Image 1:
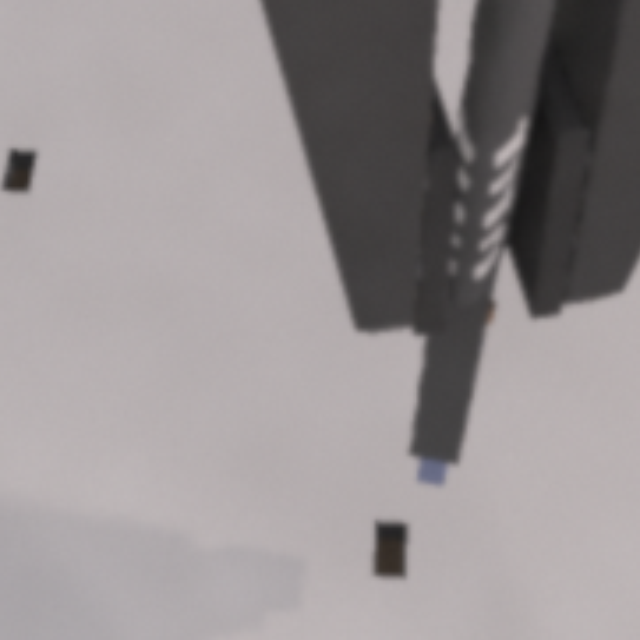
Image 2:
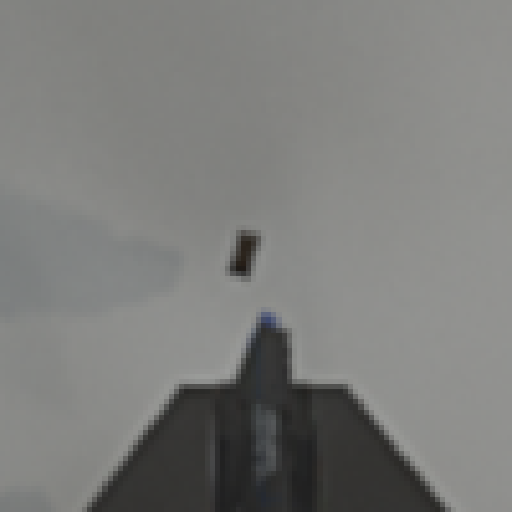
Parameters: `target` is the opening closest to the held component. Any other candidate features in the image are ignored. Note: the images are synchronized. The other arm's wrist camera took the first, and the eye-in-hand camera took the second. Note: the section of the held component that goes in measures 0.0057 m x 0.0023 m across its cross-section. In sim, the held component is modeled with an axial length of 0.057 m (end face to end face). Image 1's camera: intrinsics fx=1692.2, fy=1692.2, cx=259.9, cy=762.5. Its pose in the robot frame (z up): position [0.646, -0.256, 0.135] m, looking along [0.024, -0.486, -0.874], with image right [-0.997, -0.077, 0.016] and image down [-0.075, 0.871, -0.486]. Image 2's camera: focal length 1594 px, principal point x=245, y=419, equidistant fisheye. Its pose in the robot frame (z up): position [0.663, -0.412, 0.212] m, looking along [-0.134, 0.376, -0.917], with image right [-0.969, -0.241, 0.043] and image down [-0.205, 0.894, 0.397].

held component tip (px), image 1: x=435, y=456
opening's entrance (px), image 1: x=390, y=549
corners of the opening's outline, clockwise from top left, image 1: x=375, y=520, x=408, y=522, x=406, y=579, x=372, y=576
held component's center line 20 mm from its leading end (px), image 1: x=461, y=308
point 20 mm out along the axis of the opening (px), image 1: x=410, y=406
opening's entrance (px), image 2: x=244, y=254
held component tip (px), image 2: x=261, y=331
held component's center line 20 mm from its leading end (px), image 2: x=262, y=412
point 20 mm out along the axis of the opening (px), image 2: x=250, y=303
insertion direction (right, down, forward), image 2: [-0.04, -0.40, 0.92]
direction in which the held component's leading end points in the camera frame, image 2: [0.00, -0.51, 0.86]
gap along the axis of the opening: 18.4 mm
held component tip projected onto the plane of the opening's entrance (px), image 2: x=254, y=284
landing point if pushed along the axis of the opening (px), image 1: x=414, y=584
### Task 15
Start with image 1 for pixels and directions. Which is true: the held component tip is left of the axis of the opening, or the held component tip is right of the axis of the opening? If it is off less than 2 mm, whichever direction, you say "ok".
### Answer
right
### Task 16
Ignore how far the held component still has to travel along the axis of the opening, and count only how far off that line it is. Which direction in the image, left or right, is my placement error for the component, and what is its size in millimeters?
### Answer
Right, 2.7 mm
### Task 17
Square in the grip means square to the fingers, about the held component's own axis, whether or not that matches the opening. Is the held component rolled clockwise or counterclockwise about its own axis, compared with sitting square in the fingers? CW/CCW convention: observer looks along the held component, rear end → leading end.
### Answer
clockwise
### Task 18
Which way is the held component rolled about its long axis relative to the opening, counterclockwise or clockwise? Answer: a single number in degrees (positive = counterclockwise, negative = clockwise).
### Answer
-8
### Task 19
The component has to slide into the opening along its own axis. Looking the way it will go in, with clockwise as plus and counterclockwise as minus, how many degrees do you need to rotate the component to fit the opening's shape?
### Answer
-8°
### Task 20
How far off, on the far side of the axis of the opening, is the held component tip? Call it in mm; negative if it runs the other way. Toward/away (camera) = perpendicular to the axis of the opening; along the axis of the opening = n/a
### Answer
-3.6
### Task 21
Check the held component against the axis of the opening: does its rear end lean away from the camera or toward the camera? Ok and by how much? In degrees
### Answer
toward, 8°
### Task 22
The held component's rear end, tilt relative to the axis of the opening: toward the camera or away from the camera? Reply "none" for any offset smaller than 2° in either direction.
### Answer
toward
